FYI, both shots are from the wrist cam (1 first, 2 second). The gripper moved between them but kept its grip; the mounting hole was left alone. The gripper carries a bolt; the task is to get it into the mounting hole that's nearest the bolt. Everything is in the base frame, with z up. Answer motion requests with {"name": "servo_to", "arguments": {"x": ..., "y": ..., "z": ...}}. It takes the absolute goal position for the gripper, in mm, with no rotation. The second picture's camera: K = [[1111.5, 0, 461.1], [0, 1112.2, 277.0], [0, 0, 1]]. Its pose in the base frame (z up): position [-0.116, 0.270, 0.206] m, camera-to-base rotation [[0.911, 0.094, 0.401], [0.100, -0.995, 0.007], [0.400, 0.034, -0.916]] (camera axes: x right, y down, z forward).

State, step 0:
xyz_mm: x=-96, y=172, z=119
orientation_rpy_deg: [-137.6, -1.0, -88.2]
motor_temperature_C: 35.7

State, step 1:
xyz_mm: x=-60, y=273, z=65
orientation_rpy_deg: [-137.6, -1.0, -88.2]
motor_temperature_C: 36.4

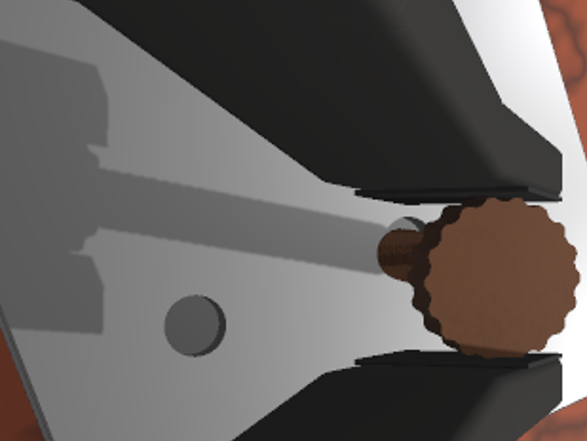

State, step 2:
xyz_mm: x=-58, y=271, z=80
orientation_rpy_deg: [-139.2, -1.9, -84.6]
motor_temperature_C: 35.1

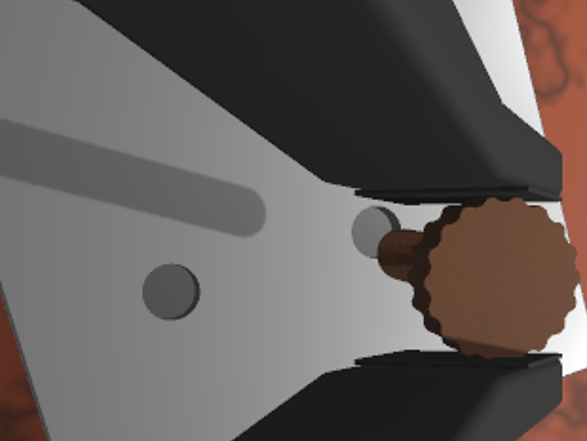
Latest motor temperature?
35.1 C

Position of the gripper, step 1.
x=-60, y=273, z=65

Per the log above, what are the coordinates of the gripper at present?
x=-58, y=271, z=80
